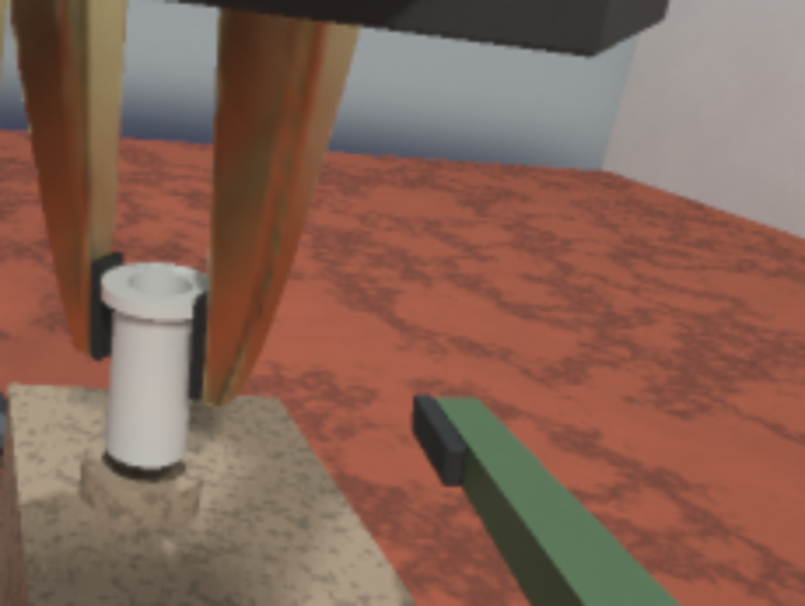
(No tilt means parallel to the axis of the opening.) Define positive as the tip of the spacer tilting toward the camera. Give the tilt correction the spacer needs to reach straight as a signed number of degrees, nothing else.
4

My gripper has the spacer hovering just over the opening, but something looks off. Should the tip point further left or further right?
Further left.
